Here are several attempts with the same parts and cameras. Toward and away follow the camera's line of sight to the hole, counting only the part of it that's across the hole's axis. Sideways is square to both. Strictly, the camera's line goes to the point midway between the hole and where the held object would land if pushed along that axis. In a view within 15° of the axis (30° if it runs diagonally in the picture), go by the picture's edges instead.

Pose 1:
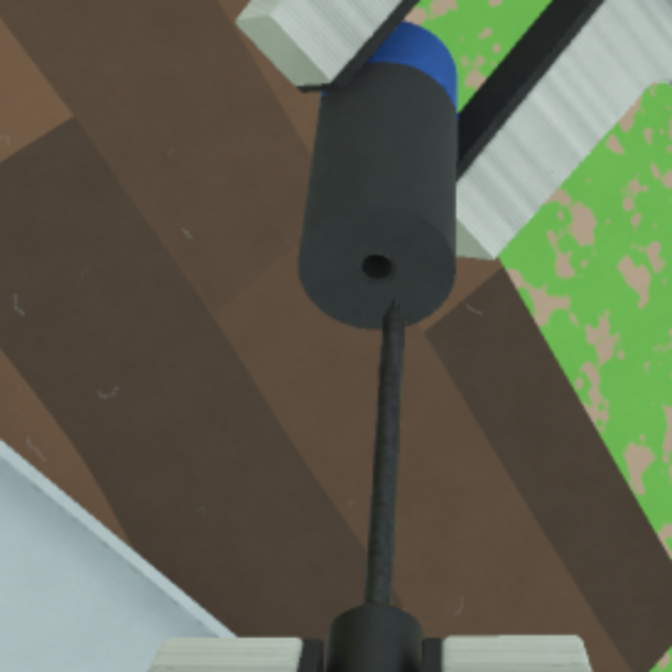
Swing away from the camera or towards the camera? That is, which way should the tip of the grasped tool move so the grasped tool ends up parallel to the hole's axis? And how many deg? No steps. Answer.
0°
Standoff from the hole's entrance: 9.4 mm

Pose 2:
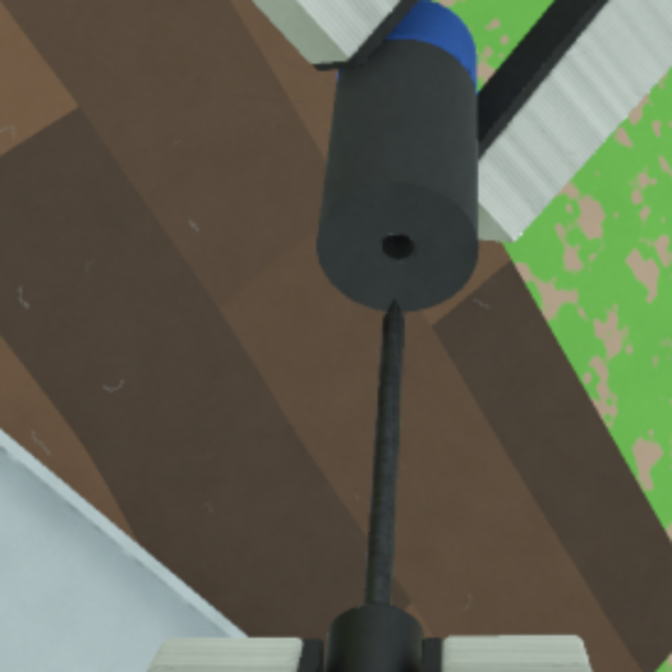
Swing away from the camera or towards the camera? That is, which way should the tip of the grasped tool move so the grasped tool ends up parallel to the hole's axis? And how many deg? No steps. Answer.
0°
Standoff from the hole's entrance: 7.5 mm

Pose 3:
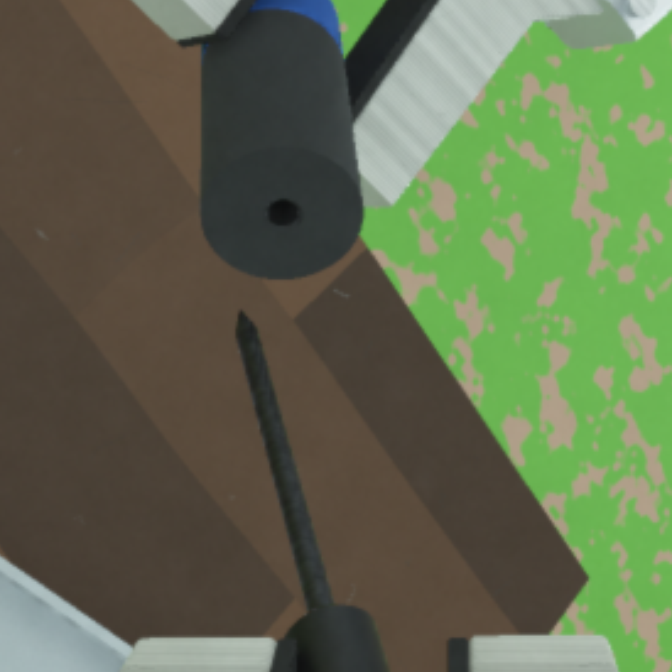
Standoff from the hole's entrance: 10.8 mm

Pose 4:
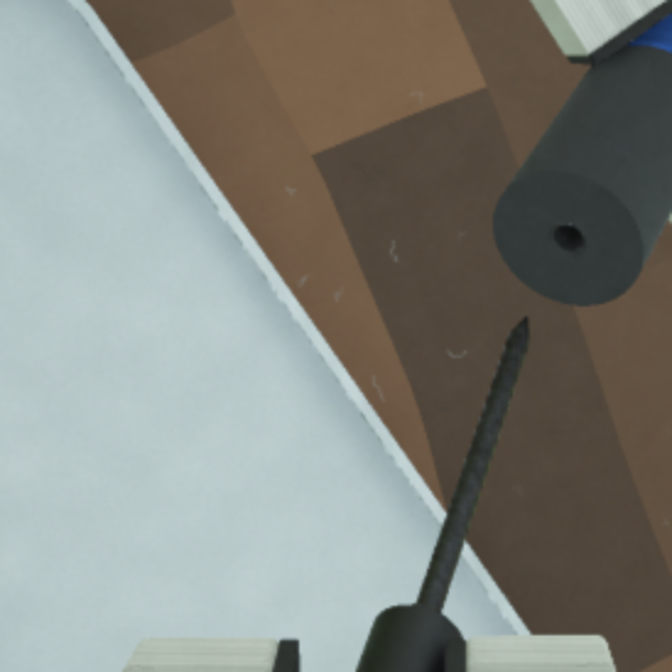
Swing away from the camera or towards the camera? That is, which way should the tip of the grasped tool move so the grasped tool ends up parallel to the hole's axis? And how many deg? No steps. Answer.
4° towards
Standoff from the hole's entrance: 11.2 mm
